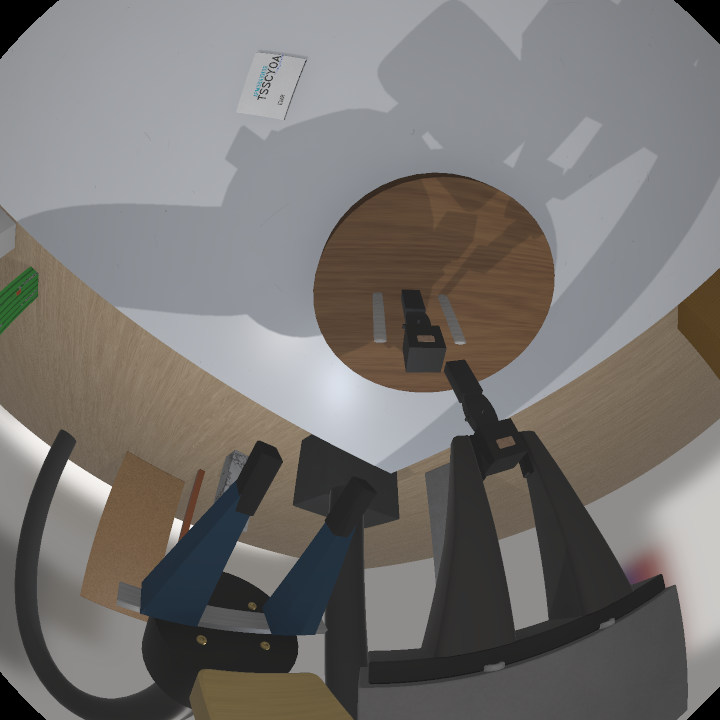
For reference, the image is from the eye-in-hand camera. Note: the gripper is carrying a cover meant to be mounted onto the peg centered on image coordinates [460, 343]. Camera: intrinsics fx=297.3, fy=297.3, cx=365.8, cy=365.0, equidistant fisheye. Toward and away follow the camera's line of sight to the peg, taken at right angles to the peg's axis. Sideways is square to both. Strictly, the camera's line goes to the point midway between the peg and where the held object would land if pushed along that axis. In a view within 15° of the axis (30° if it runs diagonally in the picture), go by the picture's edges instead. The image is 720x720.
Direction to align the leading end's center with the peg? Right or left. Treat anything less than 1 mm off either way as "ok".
Right
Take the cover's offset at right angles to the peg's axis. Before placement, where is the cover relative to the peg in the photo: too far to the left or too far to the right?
It's too far to the left.
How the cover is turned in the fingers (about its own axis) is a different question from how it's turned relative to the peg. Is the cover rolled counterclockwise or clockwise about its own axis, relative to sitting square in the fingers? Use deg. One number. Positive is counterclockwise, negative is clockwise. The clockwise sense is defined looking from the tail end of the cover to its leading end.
-1
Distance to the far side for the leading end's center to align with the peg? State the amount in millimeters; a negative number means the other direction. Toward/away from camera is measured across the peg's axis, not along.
-10
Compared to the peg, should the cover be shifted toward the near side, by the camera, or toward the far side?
Toward the near side, 10 mm.
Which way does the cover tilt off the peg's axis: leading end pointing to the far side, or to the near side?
Near side
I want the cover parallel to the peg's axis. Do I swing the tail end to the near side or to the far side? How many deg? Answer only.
Near side, 5°
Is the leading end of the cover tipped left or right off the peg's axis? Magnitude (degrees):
Left, 9°
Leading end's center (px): [454, 365]
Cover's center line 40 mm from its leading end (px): [494, 442]
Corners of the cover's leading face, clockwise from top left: [445, 361], [465, 358], [461, 368], [443, 371]
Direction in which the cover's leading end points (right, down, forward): [-0.18, -0.68, 0.71]
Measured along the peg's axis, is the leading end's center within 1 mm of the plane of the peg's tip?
Yes
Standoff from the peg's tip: 1 mm
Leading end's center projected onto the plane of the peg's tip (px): [453, 363]
